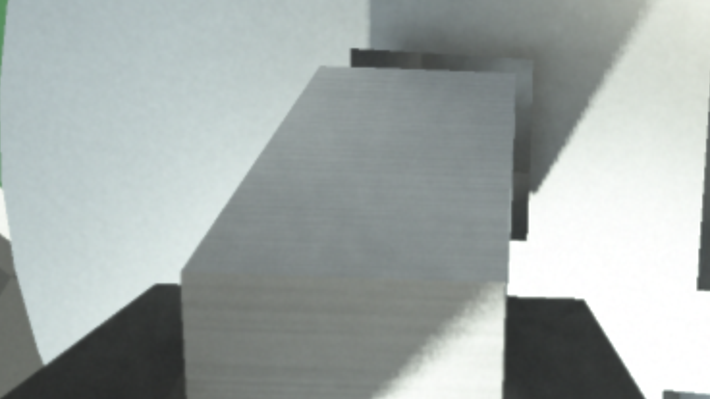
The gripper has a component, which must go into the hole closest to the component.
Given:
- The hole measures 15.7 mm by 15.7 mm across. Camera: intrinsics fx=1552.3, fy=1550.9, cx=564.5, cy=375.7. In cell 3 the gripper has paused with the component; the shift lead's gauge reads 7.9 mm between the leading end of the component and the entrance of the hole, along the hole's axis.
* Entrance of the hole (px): (440, 146)
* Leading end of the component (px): (417, 165)
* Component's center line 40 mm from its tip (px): (369, 337)
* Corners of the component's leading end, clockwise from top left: (319, 65), (515, 73), (509, 259), (322, 252)
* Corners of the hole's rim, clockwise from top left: (349, 48), (533, 59), (527, 242), (352, 228)
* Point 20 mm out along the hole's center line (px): (377, 202)
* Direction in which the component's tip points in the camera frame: [-0.02, -0.37, 0.93]
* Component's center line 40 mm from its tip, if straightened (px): (246, 318)
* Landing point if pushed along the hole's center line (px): (439, 144)

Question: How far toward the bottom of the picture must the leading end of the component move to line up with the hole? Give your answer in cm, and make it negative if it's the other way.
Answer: 0.01

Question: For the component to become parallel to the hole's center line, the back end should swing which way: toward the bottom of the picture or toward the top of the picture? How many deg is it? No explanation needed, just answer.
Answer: Up, 1 degree
